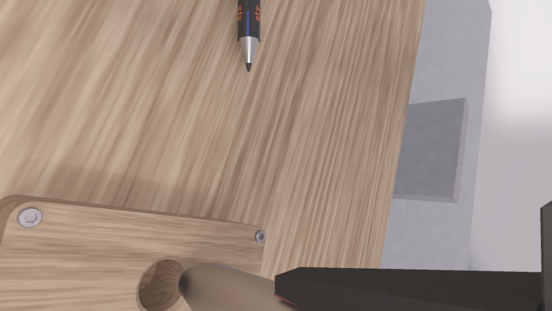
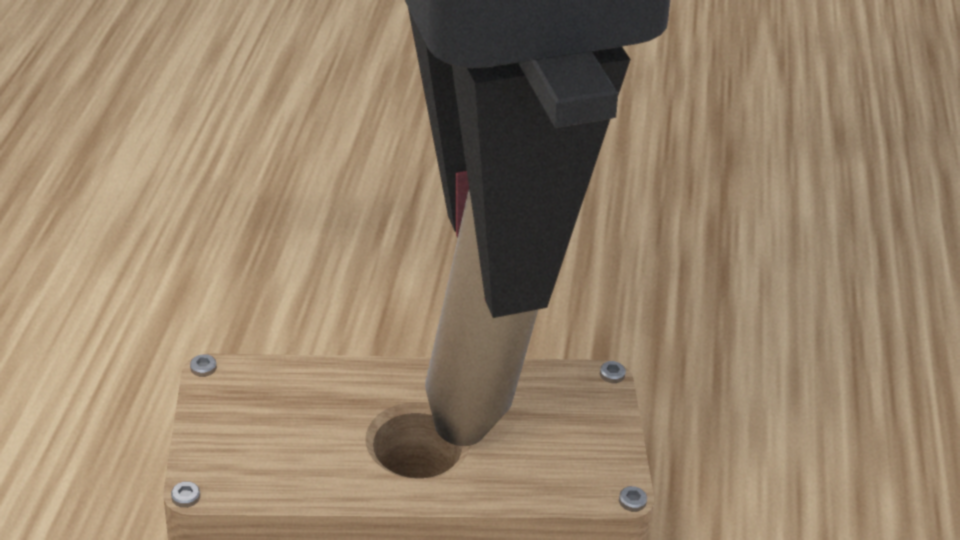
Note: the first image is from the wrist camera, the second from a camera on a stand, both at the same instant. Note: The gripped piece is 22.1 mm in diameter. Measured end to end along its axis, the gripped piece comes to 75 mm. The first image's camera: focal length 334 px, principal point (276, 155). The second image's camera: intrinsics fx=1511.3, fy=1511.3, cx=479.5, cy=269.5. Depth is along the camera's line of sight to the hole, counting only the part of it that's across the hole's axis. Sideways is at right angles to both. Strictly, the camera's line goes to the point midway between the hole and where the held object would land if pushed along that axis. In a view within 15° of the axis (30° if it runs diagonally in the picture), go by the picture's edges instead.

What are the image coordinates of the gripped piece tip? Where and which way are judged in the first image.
(190, 281)
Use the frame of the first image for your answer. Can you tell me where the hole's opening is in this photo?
(165, 286)
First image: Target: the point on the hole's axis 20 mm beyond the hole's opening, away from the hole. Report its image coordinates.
(190, 299)
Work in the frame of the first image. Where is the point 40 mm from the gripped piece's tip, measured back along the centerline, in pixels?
(257, 307)
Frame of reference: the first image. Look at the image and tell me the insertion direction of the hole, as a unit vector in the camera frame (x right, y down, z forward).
[-0.72, 0.01, 0.69]
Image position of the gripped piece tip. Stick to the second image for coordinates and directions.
(460, 427)
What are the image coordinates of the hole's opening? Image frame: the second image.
(418, 439)
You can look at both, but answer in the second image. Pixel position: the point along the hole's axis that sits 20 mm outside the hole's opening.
(421, 382)
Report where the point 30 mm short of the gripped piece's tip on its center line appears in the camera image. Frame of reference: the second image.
(481, 341)
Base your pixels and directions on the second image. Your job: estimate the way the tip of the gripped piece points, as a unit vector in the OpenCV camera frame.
[-0.18, 0.75, 0.64]
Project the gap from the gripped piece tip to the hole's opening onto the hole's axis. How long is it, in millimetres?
2 mm
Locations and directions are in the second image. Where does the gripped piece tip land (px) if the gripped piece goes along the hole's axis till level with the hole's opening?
(459, 433)
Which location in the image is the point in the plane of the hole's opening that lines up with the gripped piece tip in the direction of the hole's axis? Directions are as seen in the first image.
(187, 280)
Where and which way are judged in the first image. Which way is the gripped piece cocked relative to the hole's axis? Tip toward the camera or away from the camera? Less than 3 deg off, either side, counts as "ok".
toward
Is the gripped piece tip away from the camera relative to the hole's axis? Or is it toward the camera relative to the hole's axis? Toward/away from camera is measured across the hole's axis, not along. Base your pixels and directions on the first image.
away
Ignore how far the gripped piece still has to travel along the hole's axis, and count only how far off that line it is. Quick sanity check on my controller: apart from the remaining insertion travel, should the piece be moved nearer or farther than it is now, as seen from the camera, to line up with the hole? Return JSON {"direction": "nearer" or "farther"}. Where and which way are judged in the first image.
{"direction": "nearer"}
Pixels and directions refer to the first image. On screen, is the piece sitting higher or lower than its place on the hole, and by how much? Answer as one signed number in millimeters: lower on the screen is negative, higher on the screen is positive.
+6 mm
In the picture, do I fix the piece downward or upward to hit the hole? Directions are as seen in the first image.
Fix it downward in the picture.
